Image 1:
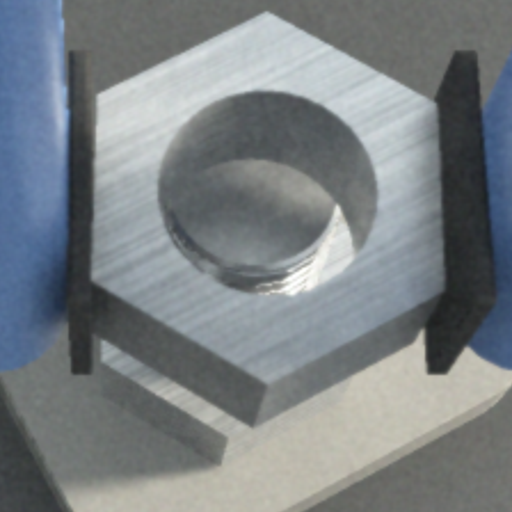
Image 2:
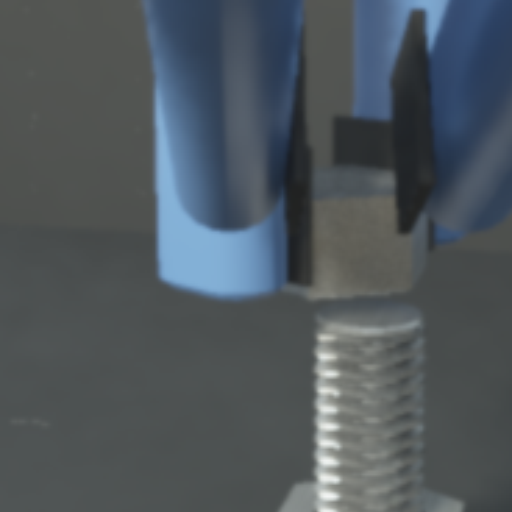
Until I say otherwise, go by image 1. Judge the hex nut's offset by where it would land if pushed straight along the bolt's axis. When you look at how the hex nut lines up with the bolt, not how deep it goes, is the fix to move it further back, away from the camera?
Yes
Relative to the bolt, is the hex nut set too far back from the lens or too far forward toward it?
Too far forward toward the lens, 7.6 mm.
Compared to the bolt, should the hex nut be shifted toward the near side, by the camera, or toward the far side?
Toward the far side, 7.6 mm.
